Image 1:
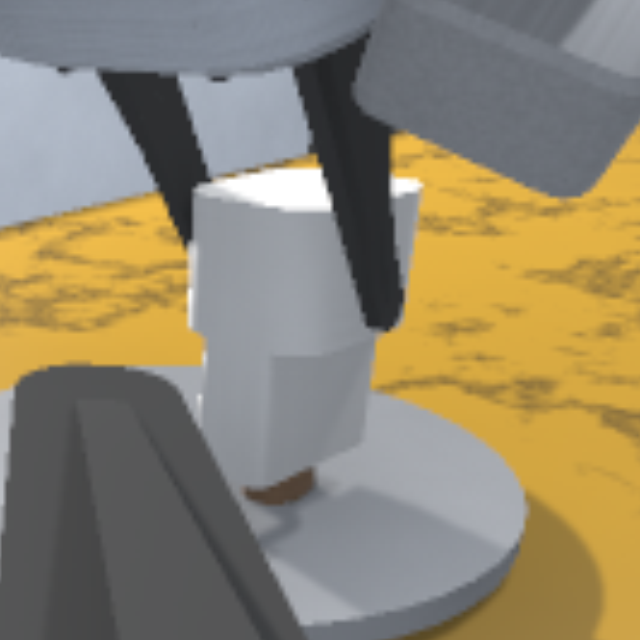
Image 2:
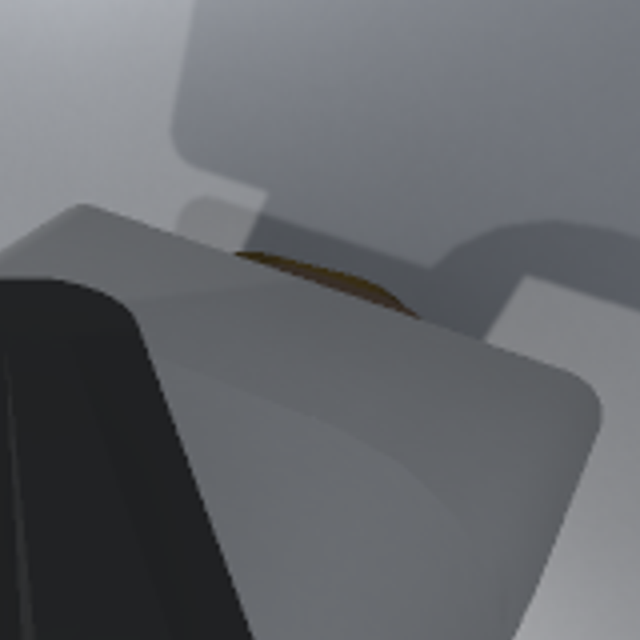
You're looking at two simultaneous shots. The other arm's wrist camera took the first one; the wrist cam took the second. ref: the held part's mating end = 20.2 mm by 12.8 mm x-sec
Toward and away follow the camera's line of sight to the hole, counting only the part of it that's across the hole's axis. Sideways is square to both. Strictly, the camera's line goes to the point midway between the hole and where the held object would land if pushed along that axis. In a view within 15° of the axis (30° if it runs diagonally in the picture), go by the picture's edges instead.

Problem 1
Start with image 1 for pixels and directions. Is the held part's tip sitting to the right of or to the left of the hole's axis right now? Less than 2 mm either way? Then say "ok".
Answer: ok

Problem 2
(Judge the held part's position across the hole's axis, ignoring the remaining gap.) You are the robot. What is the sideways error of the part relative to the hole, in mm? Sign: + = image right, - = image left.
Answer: -1 mm
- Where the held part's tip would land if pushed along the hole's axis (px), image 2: (328, 347)
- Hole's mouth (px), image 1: (283, 487)
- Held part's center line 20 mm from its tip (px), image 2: (232, 452)
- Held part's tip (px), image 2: (328, 348)
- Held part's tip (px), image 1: (277, 489)
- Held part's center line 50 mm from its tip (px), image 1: (296, 293)

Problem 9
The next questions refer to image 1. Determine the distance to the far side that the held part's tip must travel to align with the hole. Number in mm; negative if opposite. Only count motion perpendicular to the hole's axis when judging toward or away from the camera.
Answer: +2

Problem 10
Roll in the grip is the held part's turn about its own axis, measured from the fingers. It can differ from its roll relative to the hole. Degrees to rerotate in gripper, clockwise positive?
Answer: -4.8°

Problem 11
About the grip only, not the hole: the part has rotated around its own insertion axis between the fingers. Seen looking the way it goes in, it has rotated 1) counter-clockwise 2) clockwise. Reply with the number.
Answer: 2
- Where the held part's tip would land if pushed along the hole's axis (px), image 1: (277, 490)
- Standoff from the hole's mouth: 0 mm
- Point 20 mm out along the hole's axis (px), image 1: (290, 413)

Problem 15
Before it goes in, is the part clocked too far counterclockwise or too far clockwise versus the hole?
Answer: clockwise

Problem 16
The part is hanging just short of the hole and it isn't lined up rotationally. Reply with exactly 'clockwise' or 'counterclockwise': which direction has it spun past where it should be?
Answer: clockwise
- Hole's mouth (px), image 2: (299, 338)

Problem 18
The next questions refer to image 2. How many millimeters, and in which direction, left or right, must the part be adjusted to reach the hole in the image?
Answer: 2 mm, left

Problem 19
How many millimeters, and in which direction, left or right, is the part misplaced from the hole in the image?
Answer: 2 mm, right
